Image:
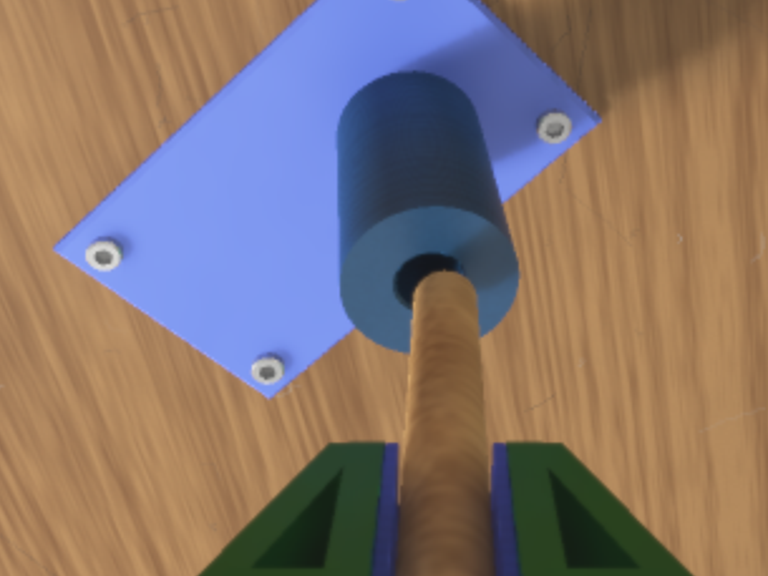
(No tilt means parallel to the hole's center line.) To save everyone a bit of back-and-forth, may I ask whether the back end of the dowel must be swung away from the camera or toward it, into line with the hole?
Away
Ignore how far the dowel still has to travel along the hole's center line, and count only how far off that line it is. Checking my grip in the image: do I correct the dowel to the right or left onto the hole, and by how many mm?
Left, 1 mm
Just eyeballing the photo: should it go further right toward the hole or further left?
It should go further left.
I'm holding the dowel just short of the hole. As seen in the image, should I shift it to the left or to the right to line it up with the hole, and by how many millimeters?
To the left, 1 mm
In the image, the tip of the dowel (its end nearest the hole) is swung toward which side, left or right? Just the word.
right
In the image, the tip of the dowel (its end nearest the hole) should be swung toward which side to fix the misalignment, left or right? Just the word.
left
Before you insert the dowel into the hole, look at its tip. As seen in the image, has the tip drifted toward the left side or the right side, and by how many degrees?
The right side, 4 degrees
